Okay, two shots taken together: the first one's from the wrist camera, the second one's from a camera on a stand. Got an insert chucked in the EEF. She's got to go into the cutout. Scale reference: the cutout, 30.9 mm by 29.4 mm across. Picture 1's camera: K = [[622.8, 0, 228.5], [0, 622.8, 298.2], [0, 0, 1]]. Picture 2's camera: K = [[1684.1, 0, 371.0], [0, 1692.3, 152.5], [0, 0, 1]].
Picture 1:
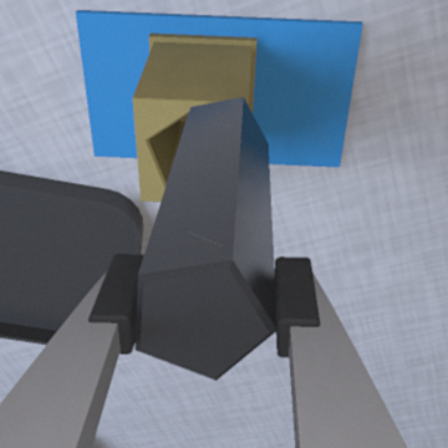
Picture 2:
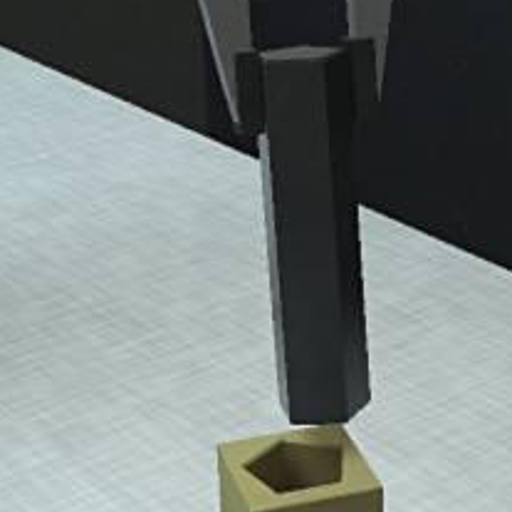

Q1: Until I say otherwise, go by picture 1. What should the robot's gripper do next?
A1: Tilt the insert's rear end 9° away from the viewer, pivoting on its leading end. Turn it 23° anticlockwise, as seen from its rear end. Move the insert 10.4 mm to the left and 14.1 mm away from the viewer. Then slide it straight in.
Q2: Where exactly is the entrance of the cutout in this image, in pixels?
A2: [191, 155]
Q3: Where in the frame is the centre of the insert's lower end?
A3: [224, 136]
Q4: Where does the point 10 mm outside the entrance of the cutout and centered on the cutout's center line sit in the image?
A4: [188, 169]
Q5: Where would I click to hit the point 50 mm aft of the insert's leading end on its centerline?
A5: [216, 196]
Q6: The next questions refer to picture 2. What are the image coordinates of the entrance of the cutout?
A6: [297, 464]
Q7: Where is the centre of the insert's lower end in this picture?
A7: [323, 411]
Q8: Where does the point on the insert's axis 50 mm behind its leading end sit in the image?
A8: [312, 252]
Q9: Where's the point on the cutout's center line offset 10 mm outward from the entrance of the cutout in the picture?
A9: [296, 434]
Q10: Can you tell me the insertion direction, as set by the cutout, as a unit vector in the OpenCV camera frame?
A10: [0.02, 0.94, 0.34]
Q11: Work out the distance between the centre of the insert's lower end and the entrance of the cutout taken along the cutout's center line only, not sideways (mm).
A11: 9.0 mm
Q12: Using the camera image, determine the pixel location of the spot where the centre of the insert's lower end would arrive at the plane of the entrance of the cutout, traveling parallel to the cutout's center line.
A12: [324, 437]
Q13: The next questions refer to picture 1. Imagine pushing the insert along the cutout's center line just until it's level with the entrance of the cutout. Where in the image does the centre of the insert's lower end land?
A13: [225, 124]
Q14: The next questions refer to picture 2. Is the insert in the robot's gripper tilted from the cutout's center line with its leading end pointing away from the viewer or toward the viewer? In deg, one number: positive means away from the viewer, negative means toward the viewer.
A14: -8
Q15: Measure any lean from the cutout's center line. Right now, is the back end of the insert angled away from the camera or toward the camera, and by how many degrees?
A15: Away from the camera, 8 degrees
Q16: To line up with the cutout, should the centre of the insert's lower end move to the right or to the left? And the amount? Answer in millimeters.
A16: left, 8.3 mm
